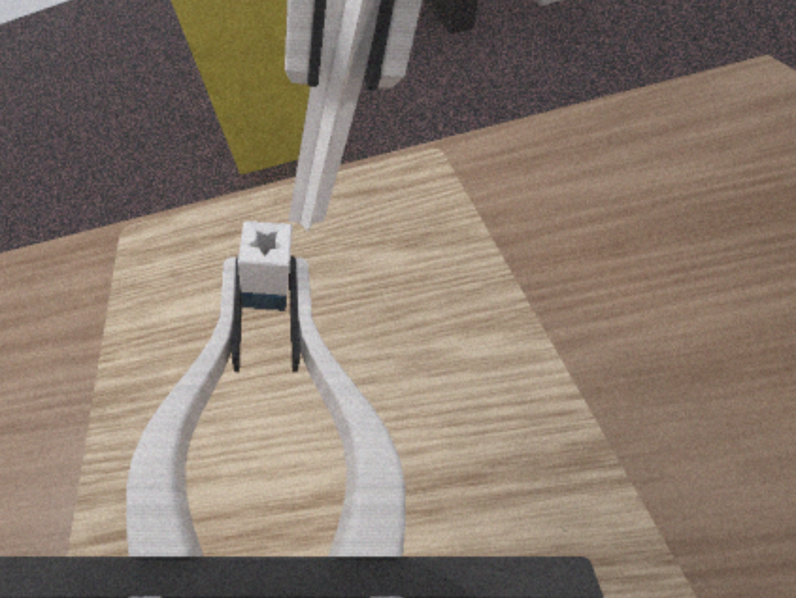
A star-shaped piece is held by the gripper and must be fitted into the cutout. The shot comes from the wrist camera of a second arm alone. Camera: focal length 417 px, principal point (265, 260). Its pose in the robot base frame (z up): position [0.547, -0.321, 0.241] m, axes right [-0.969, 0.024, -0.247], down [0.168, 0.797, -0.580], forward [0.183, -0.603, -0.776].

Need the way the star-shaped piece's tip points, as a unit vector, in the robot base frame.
[0.31, -0.05, -0.95]
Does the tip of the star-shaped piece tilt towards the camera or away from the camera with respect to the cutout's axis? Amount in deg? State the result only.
0°
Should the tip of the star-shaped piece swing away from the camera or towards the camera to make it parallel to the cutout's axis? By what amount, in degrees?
0°
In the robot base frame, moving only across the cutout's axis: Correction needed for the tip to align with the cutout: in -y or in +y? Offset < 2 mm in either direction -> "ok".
-y
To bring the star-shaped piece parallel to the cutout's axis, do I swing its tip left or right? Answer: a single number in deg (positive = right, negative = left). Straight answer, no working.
+4
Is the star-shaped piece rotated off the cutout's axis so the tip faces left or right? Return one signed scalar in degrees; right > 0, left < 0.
-4
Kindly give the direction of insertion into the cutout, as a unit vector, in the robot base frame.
[0.25, -0.05, -0.97]
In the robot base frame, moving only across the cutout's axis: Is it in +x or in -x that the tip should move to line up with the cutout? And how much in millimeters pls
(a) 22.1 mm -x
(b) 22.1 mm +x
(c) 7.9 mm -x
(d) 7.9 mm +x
d
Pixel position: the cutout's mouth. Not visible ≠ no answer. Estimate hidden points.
(265, 241)
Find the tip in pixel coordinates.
(305, 216)
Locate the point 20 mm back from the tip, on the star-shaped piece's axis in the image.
(322, 140)
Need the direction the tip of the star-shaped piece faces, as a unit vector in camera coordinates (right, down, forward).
[-0.06, 0.56, 0.83]
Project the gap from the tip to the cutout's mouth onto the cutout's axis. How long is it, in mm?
11.6 mm
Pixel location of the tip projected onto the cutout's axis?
(265, 208)
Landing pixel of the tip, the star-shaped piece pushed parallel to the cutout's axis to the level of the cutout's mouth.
(301, 249)
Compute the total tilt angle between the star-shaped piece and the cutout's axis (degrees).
4
